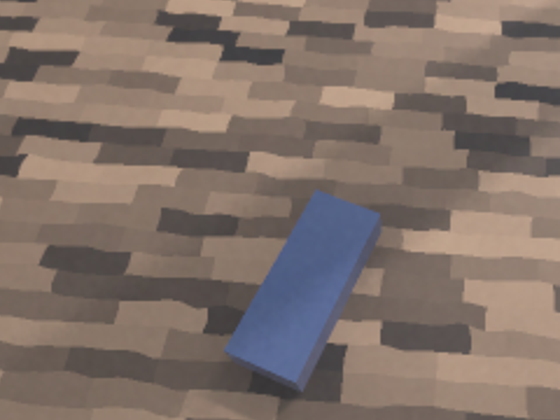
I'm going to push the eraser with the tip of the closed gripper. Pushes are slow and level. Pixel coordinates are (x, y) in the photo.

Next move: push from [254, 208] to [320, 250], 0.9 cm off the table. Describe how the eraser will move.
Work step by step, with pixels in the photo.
In the photo, it goes mostly right.
The center of mass is at [309, 285].
The push's line passes above the center of mass.
Pushing right, above the center of mass, turns it clockwise.
Answer: It slides, and turns clockwise by about 25° (seen from above).
